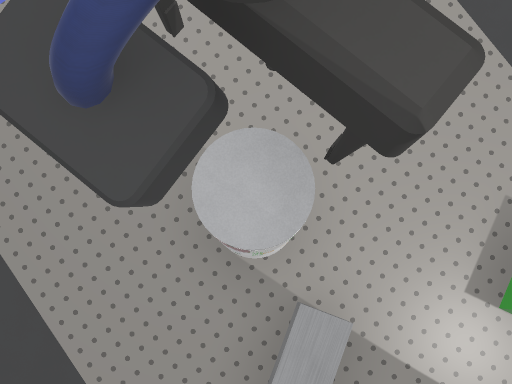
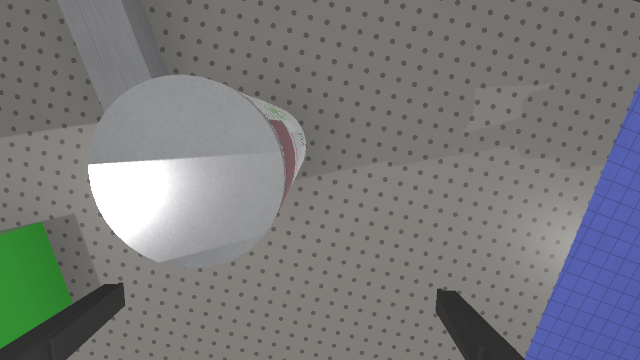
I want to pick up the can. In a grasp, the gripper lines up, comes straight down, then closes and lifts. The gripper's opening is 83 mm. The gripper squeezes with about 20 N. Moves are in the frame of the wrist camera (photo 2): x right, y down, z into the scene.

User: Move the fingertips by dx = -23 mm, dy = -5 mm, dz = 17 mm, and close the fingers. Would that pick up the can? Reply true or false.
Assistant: false

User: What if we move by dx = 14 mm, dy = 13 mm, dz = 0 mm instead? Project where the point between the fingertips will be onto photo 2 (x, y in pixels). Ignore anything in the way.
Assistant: (334, 345)

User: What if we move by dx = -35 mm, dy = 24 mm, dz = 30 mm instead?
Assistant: (192, 333)

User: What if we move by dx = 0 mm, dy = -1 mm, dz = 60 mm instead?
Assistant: (296, 247)
